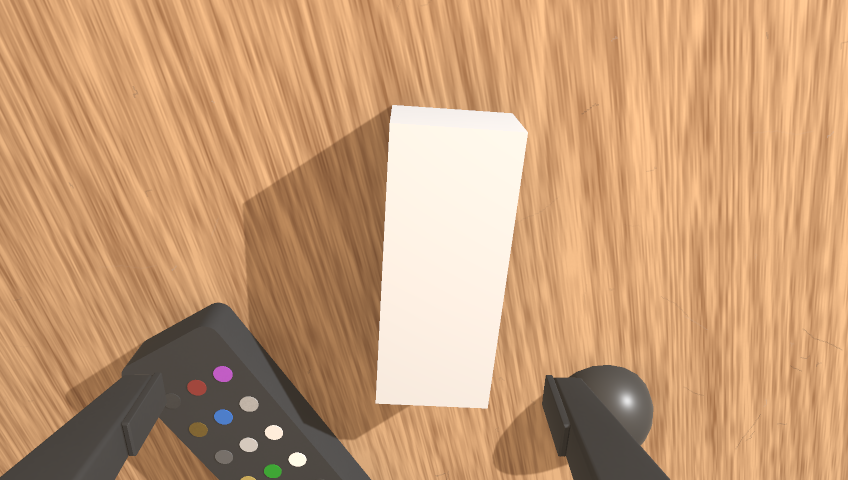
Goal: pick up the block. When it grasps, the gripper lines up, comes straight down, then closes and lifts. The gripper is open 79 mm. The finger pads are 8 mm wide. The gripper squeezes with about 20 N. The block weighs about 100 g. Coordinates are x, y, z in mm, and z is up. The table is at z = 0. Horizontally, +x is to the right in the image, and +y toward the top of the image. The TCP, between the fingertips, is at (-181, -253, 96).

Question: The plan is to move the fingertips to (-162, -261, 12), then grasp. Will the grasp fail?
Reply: No.

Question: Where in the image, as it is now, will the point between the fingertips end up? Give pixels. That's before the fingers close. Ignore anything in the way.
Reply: (432, 252)

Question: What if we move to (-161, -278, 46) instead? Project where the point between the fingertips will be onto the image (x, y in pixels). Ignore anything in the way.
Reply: (437, 349)

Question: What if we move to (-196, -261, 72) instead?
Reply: (305, 353)
